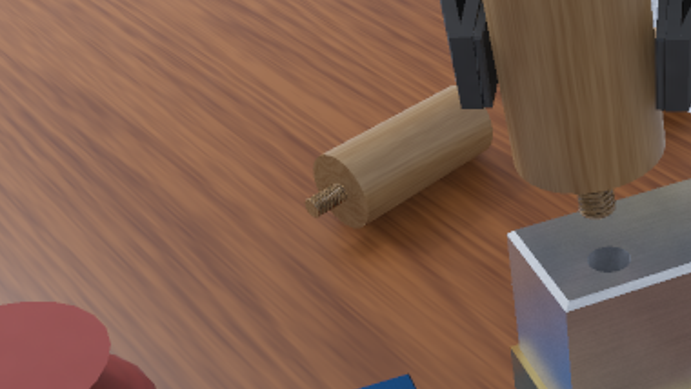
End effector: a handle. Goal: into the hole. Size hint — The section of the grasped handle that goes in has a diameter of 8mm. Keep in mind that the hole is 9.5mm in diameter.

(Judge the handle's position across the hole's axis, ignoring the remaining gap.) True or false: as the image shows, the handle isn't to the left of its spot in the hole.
False
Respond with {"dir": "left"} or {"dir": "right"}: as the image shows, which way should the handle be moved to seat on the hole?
{"dir": "right"}
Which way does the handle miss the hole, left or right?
left
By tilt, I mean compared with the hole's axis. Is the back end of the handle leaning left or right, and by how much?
Left, 4.6°
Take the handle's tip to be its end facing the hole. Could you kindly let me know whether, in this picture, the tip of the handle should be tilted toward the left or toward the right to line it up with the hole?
The tip should be tilted toward the left.
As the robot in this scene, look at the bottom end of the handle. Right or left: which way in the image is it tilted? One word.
right
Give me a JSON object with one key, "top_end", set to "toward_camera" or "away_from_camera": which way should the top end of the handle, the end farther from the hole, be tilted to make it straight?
{"top_end": "away_from_camera"}
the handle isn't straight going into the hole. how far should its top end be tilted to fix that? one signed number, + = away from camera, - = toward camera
+2.5°
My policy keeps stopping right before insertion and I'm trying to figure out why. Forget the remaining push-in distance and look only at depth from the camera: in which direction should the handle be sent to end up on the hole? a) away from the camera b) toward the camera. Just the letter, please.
b
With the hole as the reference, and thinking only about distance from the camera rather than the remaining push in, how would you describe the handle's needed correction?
Closer to the camera
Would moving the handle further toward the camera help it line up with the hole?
Yes
